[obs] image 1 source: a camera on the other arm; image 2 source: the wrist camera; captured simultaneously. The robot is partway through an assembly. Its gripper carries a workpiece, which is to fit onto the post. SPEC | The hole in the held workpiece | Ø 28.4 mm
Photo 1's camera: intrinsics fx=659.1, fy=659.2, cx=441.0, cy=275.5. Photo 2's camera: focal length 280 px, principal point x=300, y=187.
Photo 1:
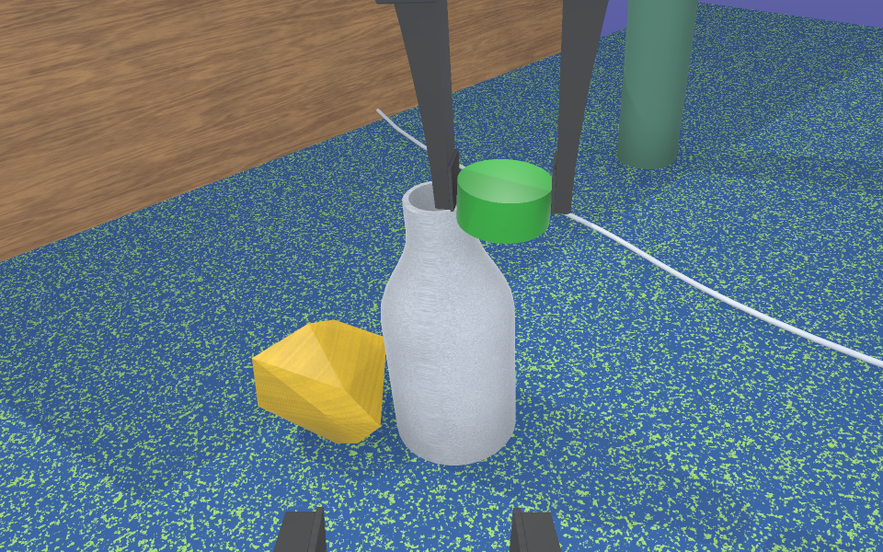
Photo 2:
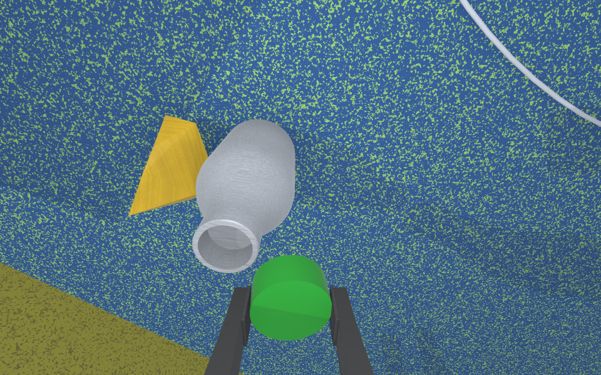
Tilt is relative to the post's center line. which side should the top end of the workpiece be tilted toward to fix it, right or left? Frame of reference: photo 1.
left
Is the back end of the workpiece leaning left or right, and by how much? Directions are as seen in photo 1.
Right, 5°
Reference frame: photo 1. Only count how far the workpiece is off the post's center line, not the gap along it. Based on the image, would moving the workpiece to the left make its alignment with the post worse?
No
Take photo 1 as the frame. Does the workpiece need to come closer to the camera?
No.
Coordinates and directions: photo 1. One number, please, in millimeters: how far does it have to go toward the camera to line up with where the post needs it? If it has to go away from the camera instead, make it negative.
-21.6 mm
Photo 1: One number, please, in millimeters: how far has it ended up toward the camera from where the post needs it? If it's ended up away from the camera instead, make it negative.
+21.6 mm
